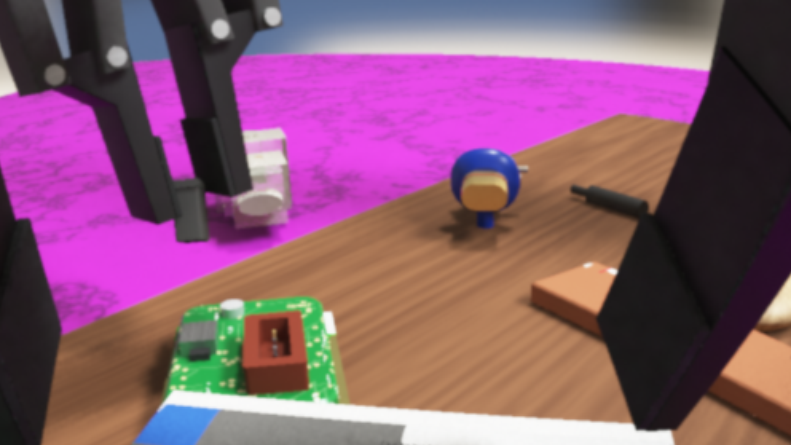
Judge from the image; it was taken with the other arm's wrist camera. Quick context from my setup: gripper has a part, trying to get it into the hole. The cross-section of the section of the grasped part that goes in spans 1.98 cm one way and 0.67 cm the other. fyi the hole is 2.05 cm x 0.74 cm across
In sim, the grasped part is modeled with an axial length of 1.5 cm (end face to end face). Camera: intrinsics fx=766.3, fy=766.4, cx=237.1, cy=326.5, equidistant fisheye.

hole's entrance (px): (273,336)
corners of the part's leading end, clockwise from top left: (175,242), (202,240), (210,241), (185,244)
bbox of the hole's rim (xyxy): [257, 316, 291, 359]
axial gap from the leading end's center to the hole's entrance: 15.6 mm
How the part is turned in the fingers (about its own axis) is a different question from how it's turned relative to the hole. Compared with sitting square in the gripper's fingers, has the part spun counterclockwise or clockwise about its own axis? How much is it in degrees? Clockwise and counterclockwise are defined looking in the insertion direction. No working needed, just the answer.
clockwise, 27.8 degrees
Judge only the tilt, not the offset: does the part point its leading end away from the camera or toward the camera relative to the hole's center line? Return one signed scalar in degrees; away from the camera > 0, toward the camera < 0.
-20.4
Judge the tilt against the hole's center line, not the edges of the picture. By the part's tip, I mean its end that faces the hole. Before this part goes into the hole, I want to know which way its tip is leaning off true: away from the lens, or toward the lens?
Toward the lens
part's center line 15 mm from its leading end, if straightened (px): (185,186)
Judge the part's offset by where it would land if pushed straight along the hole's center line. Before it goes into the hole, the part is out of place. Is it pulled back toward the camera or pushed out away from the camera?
Pushed out
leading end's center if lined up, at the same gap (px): (267,274)
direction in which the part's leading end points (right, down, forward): [0.09, 0.99, 0.08]
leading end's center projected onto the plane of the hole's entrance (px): (201,297)
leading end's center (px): (193,242)
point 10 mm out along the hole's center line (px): (270,297)
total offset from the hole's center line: 33.0 mm
